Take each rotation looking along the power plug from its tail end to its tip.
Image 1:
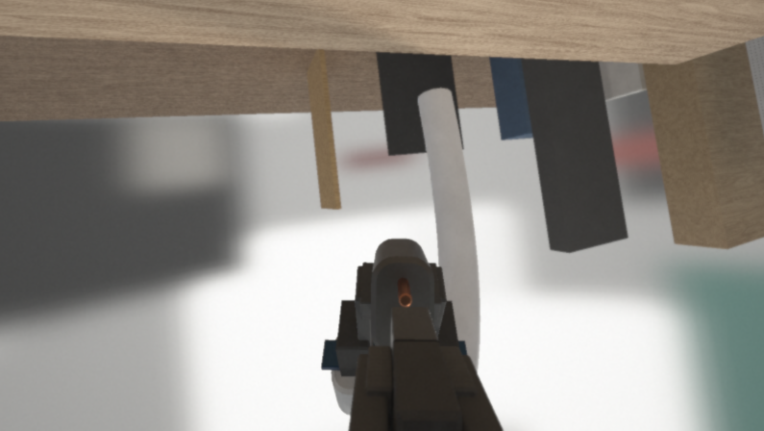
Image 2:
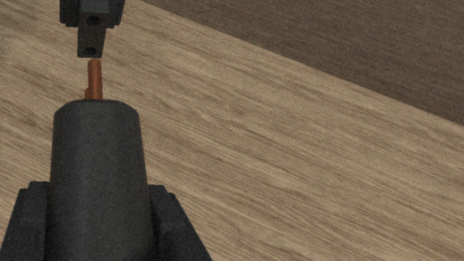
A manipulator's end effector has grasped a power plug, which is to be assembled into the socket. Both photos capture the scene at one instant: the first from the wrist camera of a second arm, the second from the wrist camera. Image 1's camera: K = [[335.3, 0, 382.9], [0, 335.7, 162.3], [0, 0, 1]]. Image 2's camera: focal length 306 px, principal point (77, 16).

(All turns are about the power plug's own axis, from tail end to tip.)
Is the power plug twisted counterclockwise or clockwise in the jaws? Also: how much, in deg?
0°
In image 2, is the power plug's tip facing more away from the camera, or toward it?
Away
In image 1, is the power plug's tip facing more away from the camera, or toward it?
Toward
